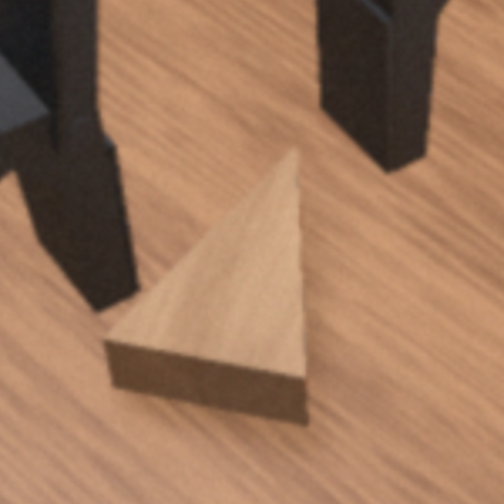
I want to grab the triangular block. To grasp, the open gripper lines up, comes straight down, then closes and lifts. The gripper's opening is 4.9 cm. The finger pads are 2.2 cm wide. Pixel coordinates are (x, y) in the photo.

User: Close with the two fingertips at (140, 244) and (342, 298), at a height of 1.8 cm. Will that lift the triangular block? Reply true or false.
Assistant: false
